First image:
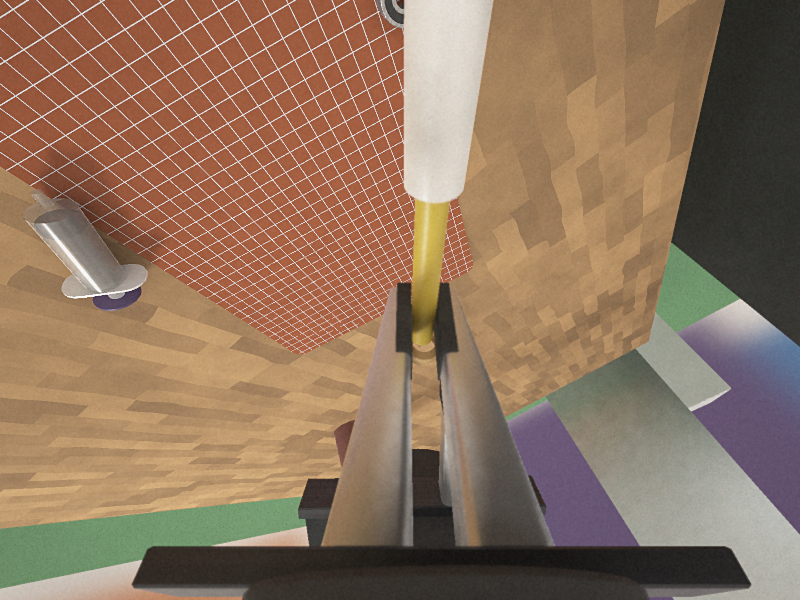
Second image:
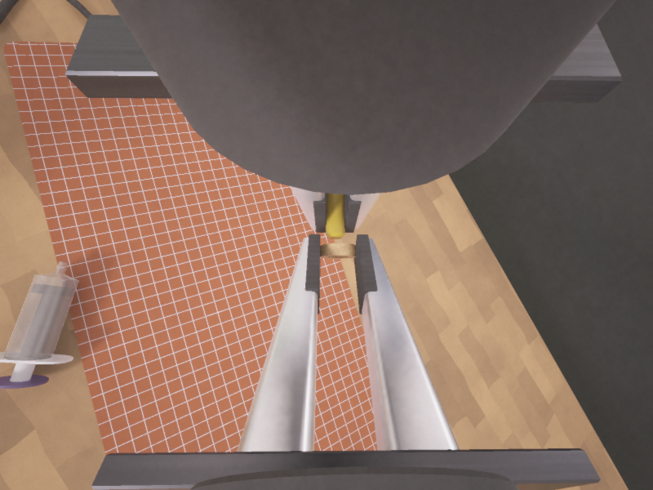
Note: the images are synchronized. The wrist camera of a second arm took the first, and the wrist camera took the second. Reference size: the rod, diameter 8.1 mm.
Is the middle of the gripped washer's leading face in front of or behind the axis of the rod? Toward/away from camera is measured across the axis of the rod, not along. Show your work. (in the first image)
The first image: leading end at [423, 341], rod at [421, 338]
The second image: leading end at [337, 245], rod at [335, 237]
Let g be the gap along the axis, d the offset away from the first image's camera, and s the offset to the right in the first image
s ≈ 1.0 mm
In the first image it looks 1.2 mm out along the axis: 0.55 g - 0.83 d + 0.01 s = 1.2
In the second image it looks 3.4 mm out along the axis: 0.97 g + 0.26 d - 0.02 s = 3.4
Solving: g = 3.3 mm, d = 0.8 mm
Final answer: Behind

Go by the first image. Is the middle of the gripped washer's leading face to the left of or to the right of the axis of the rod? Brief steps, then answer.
Leading end at [423, 341], rod at [421, 338]
Gap along the axis ≈ 3.3 mm
Pushed straight on, it lands at [424, 336]
Its miss has a component of 2.7 px to the right
Scale that way ≈ 2.7 px/mm
Offset = 2.7 / 2.7 = 1.0 mm
Final answer: Right

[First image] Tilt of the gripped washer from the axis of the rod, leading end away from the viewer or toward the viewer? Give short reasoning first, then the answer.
Leading end at [423, 341]
10 mm back along its center line: [422, 353]
If it were straight, that would be at [422, 355]
The difference has a component of 1.8 px away from the viewer
At about 2.15 px/mm, that's 1.8 / 2.15 = 0.8 mm
Its rear end leans asin(0.8 / 10) = 5° that way, so its leading end points toward the viewer
Final answer: Toward

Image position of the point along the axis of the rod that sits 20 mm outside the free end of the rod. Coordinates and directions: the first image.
[419, 364]

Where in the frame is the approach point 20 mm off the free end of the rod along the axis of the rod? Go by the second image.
[335, 284]

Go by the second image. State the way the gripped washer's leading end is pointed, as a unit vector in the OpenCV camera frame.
[0.00, -0.99, 0.13]

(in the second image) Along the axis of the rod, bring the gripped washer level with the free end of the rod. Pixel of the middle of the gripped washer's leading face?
[337, 238]

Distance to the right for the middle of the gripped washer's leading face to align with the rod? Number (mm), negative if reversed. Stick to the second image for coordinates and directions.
-1.1

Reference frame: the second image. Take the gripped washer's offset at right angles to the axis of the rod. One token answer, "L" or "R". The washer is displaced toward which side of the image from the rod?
R
